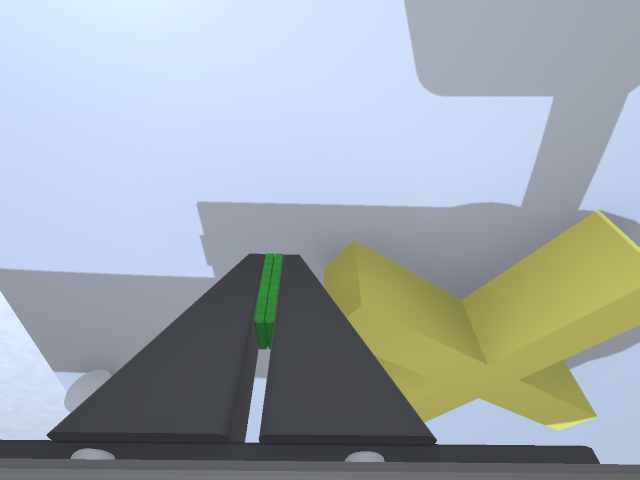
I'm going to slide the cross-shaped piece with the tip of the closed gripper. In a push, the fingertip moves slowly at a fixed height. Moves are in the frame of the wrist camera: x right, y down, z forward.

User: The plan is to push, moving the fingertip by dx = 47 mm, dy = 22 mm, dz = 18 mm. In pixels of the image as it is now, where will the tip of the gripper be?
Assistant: (430, 330)

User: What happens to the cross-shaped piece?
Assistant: It slides along with almost no turn.
